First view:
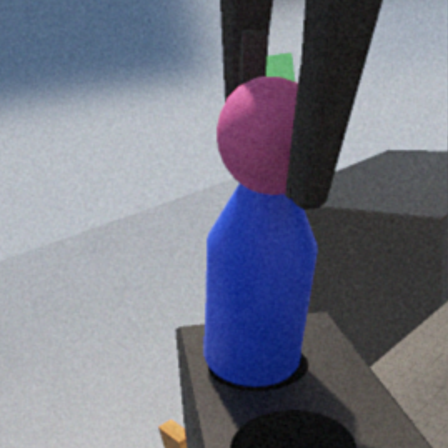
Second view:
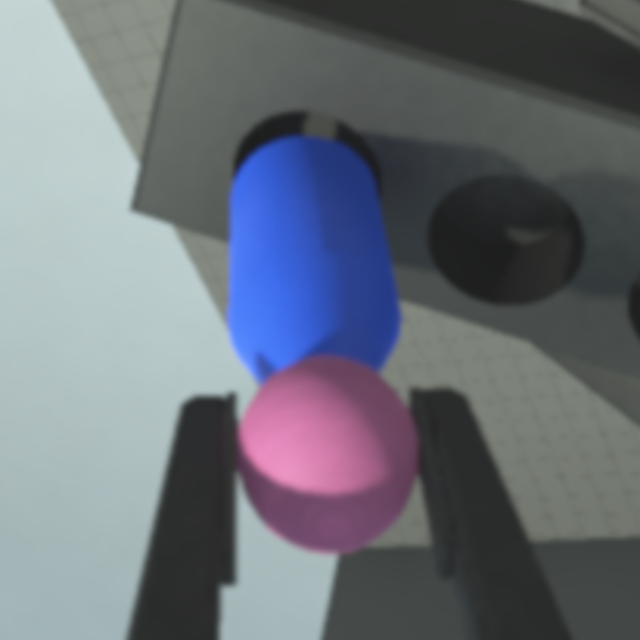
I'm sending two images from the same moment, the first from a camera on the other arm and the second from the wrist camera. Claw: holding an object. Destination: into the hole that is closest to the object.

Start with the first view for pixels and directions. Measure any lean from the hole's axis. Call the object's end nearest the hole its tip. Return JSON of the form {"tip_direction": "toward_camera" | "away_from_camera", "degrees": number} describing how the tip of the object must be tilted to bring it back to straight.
{"tip_direction": "toward_camera", "degrees": 12}
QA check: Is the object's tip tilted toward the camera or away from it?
The tip is tilted 12° away from the camera.
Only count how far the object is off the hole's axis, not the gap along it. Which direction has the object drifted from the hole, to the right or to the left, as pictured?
It has drifted to the left.
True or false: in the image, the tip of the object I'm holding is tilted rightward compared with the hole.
False
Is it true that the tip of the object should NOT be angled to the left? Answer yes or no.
yes
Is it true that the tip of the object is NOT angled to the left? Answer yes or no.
no
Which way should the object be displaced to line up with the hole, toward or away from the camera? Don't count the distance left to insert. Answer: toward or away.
away
